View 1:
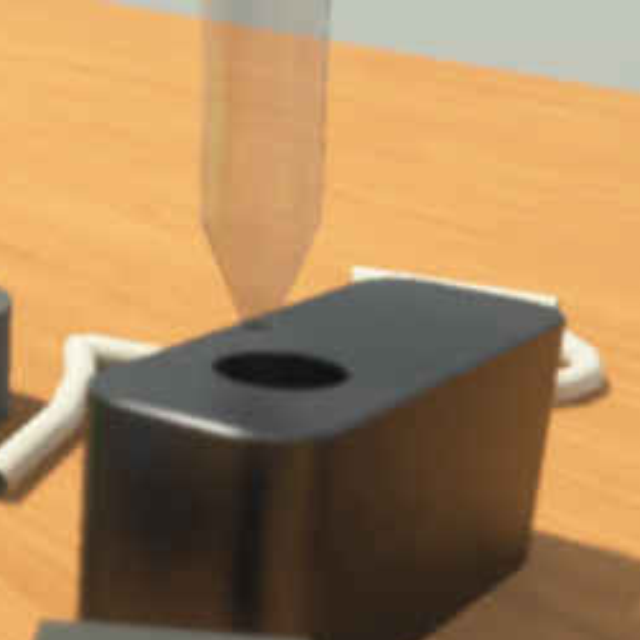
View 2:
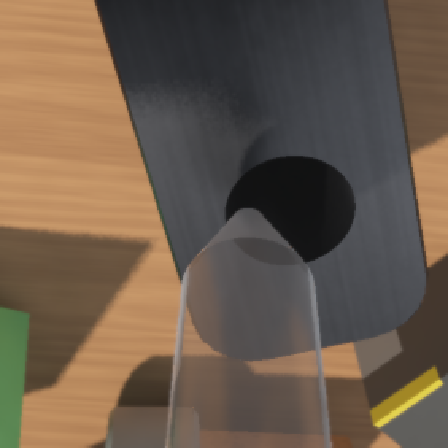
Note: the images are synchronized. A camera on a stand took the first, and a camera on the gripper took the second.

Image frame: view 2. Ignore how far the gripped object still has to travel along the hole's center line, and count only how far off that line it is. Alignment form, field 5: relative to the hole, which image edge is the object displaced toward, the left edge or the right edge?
Left edge
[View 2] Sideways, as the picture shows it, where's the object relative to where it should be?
Too far left
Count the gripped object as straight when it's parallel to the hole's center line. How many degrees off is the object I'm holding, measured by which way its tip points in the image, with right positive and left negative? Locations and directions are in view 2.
4.2°
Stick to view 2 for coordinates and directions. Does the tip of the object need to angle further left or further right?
Further left
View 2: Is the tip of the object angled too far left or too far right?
Too far right
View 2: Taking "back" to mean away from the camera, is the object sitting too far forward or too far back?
too far forward
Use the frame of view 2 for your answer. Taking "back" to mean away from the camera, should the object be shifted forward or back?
back
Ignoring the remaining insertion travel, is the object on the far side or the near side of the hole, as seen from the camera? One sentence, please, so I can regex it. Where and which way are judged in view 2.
It is on the near side.
